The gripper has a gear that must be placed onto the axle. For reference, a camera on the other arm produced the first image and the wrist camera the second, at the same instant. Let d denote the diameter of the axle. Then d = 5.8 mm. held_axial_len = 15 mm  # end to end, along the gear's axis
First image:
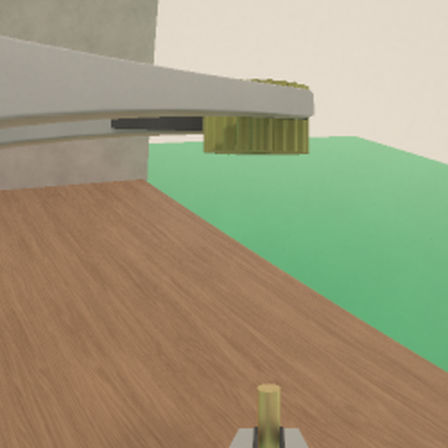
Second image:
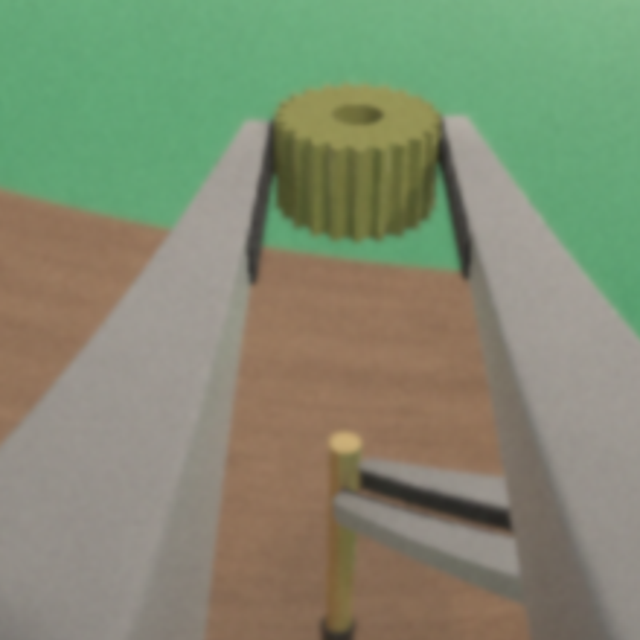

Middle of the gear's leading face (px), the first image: x=256, y=152
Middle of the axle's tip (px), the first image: x=268, y=388
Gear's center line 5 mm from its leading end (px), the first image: x=256, y=131
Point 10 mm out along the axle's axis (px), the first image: x=268, y=350
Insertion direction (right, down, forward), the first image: [0.00, 1.00, 0.00]
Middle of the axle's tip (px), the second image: x=345, y=442
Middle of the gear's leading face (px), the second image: x=355, y=201
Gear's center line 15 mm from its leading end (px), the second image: x=357, y=116
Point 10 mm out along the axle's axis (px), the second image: x=346, y=406
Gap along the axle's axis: 58.0 mm
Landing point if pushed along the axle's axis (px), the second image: x=345, y=454
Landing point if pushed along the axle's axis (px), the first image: x=256, y=390

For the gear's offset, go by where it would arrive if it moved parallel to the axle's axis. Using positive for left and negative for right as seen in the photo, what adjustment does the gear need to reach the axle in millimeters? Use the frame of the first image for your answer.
-3.0 mm

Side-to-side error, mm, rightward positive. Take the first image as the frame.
-3.0 mm

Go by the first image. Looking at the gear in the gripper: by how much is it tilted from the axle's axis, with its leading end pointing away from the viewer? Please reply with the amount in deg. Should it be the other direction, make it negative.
0

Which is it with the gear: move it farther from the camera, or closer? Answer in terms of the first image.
Move it farther from the camera, 1.6 mm.

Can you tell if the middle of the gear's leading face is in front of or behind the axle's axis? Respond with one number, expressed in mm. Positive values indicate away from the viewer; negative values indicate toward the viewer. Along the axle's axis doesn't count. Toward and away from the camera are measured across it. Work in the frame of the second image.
-3.4

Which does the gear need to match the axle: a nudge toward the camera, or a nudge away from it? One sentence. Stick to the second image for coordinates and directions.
It needs a nudge away from the camera.
